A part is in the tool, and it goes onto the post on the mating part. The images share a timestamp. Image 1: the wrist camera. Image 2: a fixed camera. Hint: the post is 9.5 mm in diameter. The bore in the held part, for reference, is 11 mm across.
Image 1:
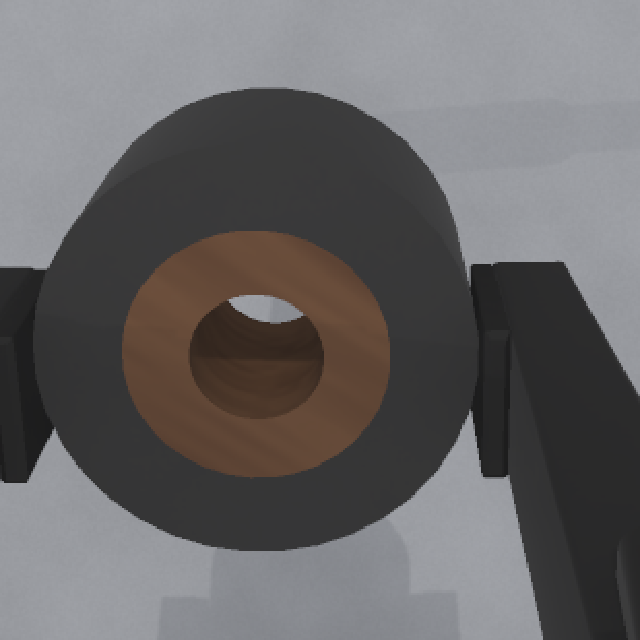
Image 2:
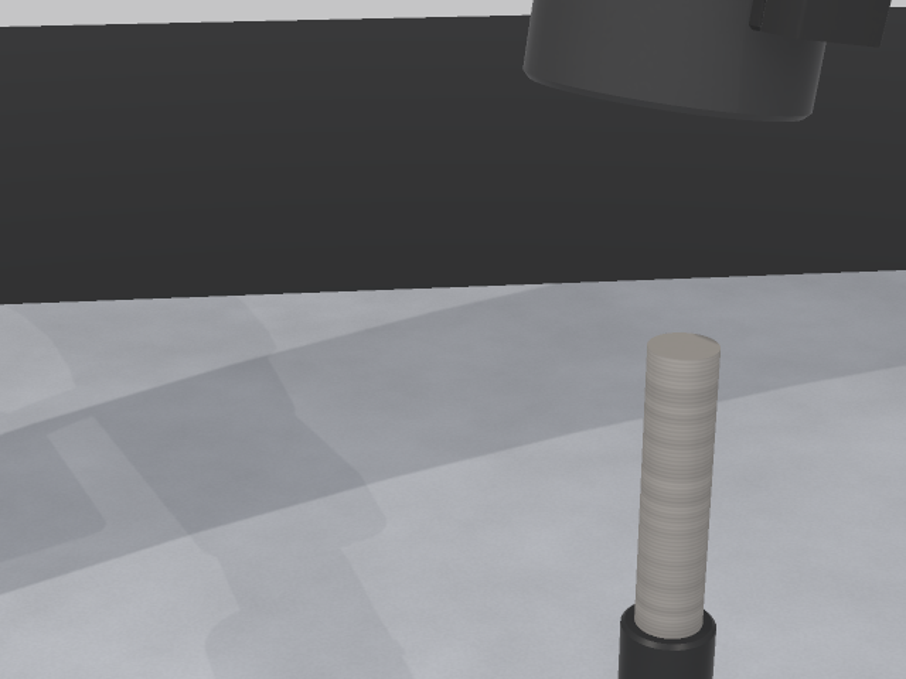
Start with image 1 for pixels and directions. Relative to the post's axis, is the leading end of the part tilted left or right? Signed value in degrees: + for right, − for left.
-2

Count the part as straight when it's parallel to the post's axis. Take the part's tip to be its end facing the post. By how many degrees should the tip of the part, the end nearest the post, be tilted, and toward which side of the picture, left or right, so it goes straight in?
2° to the right

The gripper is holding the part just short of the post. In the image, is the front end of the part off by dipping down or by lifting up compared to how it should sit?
up

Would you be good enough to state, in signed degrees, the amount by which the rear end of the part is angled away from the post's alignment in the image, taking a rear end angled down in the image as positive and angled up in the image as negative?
+10°

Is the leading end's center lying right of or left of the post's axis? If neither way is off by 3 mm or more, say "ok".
right

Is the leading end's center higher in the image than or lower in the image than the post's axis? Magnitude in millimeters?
0.8 mm higher

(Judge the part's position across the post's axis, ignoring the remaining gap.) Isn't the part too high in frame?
Yes
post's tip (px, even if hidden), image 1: (255, 229)
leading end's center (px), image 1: (273, 269)
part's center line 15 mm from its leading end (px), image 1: (262, 330)
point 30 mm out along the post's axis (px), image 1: (218, 273)
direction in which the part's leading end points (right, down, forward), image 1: [-0.01, -0.31, 0.95]
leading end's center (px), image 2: (665, 95)
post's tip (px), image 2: (683, 346)
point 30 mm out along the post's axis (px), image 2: (696, 120)
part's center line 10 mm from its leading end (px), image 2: (679, 15)
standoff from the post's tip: 32.0 mm
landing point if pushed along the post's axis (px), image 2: (653, 333)
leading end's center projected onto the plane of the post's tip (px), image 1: (301, 223)
